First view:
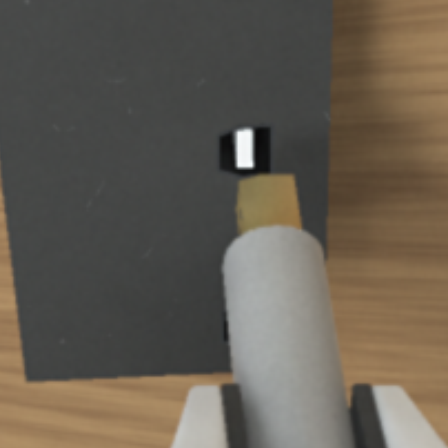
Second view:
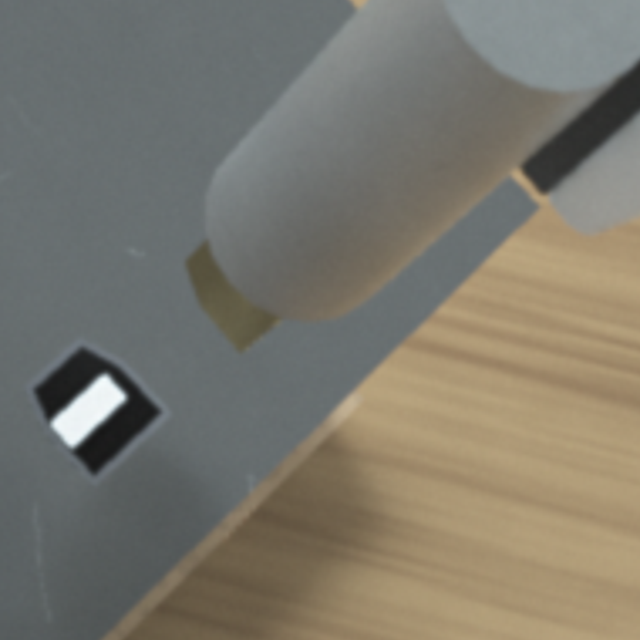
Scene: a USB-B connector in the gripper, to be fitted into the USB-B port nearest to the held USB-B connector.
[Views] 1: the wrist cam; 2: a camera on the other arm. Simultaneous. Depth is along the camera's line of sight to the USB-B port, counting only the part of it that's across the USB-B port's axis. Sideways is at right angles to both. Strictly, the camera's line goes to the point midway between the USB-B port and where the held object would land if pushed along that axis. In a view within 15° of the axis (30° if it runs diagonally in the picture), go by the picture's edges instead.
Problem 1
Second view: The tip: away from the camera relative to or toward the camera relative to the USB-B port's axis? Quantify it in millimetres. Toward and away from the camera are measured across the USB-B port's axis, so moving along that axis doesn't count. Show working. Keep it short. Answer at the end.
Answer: The second view: tip at (245, 281), USB-B port at (92, 406)
The first view: tip at (264, 194), USB-B port at (245, 151)
Let g be the gap along the axis, d the offset away from the second view's camera, and s the offset downward in the second view
s ≈ 1.3 mm
In the second view it looks 13.5 mm out along the axis: 0.57 g + 0.82 d = 13.5
In the first view it looks 6.1 mm out along the axis: 0.54 g - 0.84 d + 0.08 s = 6.1
Solving: g = 17.6 mm, d = 4.2 mm
Answer: 4.2 mm away

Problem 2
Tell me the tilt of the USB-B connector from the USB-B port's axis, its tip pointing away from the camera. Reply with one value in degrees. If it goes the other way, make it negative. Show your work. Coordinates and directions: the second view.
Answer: Tip at (245, 281)
30 mm back along its center line: (405, 121)
If it were straight, that would be at (466, 65)
The difference has a component of 75.6 px toward the camera
At about 12.44 px/mm, that's 75.6 / 12.44 = 6.1 mm
Its back end leans asin(6.1 / 30) = 12° that way, so its tip points away from the camera
Answer: 12
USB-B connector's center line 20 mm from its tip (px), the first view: (278, 308)
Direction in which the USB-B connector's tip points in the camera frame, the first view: [-0.01, -0.68, 0.74]
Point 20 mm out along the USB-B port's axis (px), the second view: (213, 286)
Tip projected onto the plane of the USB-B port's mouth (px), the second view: (139, 385)
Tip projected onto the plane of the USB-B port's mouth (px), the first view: (252, 127)

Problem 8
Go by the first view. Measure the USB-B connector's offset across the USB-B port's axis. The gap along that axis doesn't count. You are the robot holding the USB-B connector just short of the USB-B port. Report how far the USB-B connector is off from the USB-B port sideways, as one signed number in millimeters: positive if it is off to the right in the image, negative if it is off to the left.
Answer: +1.7 mm

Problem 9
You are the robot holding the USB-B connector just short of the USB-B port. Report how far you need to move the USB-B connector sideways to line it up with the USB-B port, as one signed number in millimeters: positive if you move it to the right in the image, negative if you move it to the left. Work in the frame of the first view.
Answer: -1.7 mm
